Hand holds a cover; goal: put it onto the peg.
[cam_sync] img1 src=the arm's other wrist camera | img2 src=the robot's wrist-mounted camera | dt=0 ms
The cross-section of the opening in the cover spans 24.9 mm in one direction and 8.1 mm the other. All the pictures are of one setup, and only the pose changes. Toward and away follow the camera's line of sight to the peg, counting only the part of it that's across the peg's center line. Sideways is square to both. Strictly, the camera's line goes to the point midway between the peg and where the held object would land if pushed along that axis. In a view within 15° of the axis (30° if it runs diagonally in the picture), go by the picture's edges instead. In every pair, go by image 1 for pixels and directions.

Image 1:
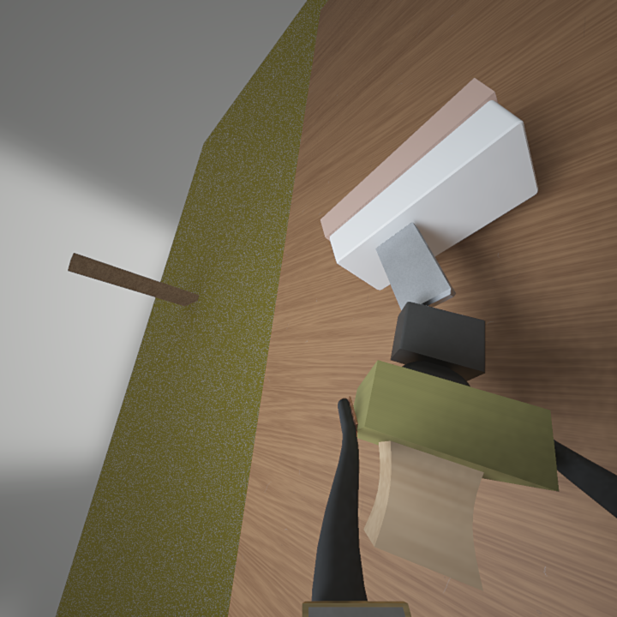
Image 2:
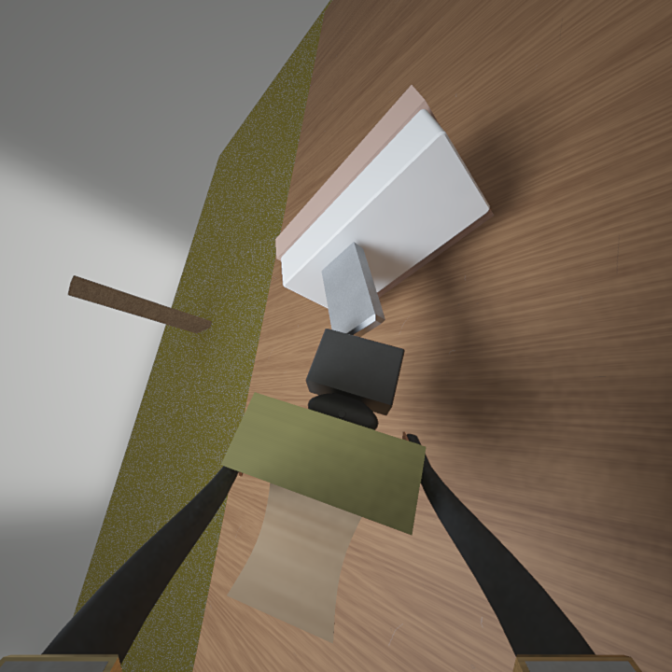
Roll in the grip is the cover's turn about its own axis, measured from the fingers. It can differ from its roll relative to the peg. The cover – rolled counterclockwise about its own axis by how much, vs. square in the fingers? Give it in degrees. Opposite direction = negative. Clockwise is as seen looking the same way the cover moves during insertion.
1

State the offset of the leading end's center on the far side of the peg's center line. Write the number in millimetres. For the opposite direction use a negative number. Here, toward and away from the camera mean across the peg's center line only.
-2
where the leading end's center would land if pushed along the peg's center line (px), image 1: (431, 304)

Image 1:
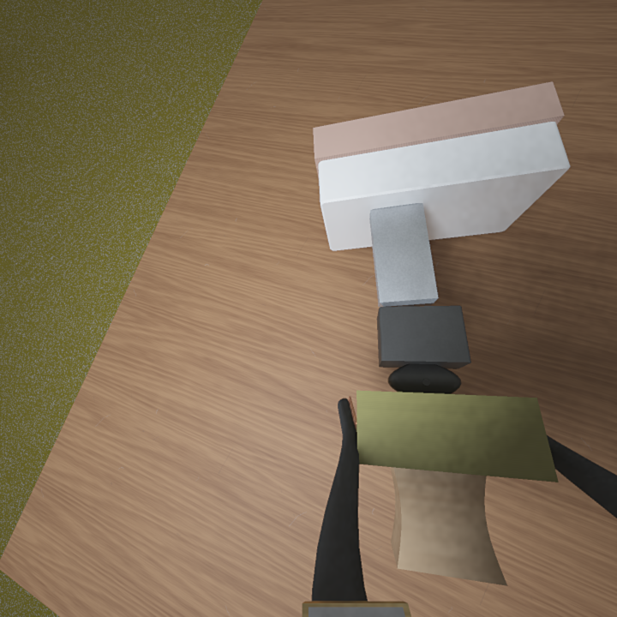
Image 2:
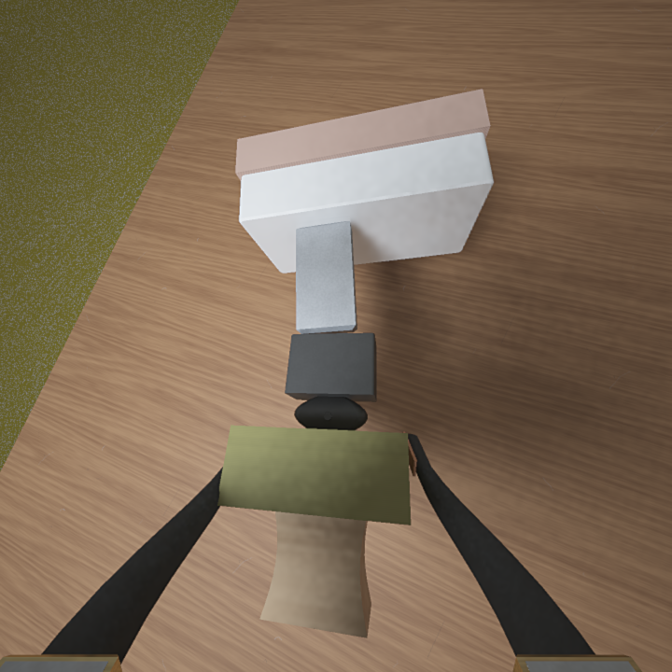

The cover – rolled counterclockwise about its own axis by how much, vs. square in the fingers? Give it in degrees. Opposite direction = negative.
10
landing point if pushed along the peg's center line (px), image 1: (414, 305)

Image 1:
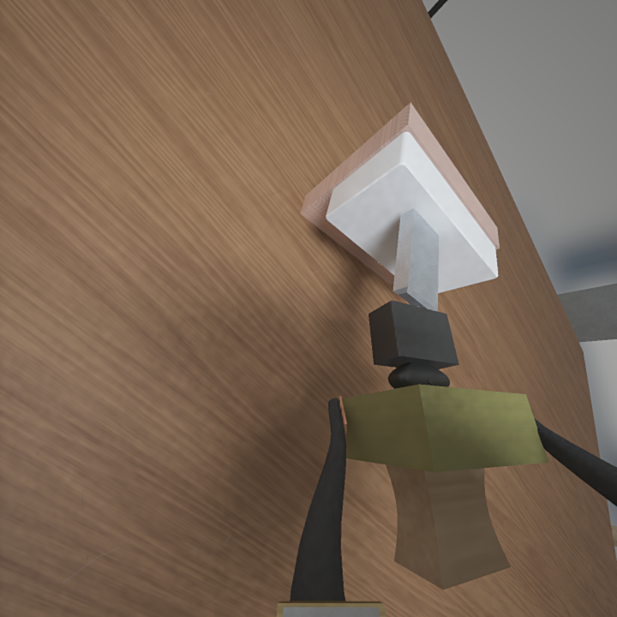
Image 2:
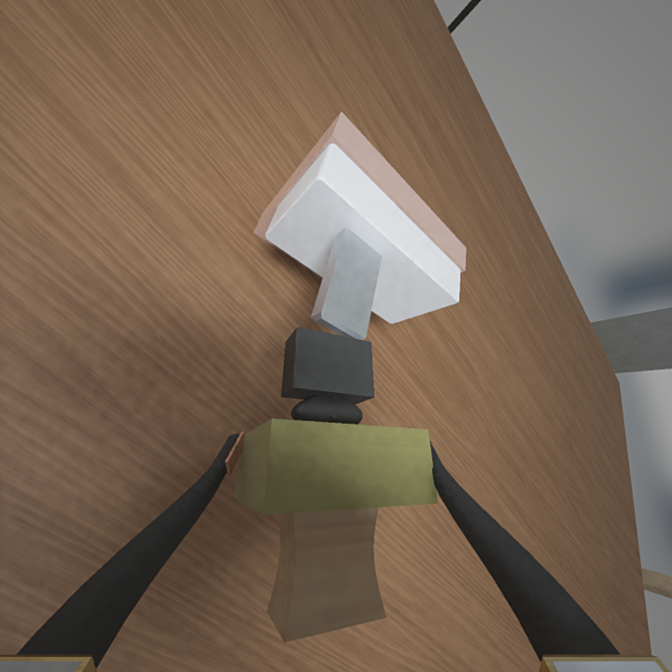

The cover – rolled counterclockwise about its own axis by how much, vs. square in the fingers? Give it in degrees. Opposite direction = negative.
-25

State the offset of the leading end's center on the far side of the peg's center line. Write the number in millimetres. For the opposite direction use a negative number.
0
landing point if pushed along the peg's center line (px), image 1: (408, 304)

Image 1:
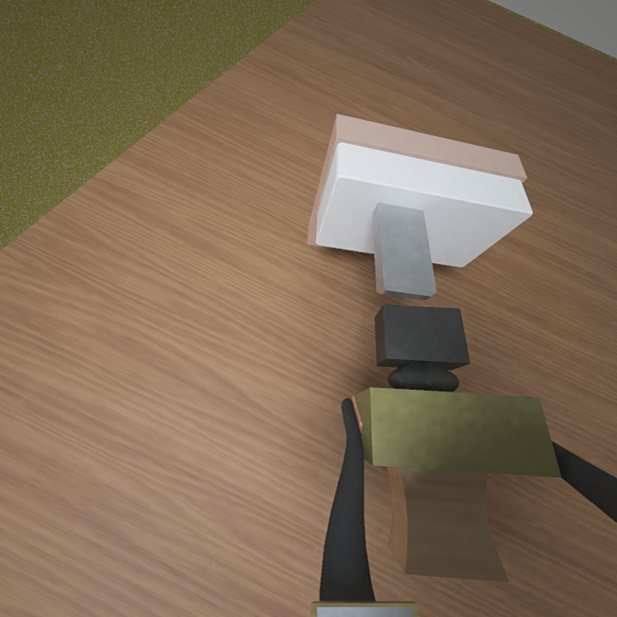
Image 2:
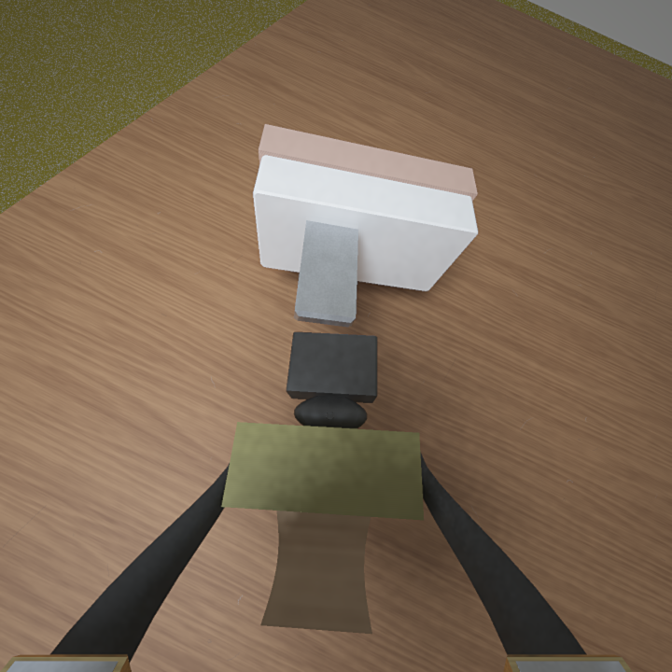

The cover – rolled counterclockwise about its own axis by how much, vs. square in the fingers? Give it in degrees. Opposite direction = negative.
0

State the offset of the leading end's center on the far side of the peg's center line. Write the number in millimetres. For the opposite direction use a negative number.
7
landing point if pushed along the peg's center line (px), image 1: (413, 300)
